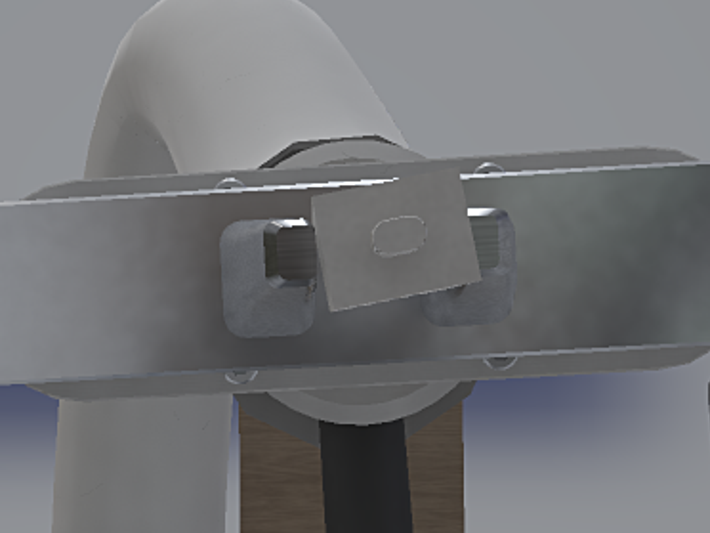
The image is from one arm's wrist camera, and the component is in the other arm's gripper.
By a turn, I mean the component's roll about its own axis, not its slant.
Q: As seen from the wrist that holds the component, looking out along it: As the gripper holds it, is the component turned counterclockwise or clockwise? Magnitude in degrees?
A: clockwise, 8 degrees

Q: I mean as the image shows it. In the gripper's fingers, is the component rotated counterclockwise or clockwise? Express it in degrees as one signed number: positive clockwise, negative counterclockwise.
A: -8
